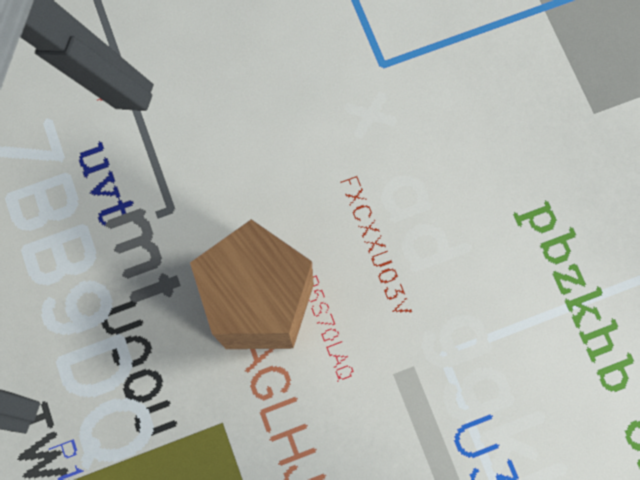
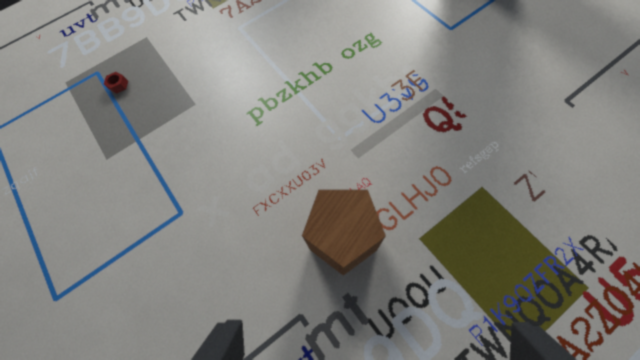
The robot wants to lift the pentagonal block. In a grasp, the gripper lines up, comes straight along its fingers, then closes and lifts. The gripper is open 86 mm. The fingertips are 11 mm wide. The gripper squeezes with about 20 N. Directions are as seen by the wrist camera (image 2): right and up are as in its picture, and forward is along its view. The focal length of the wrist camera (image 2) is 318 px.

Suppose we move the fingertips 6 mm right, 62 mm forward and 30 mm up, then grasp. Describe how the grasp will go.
It's held firmly, and lifts cleanly.
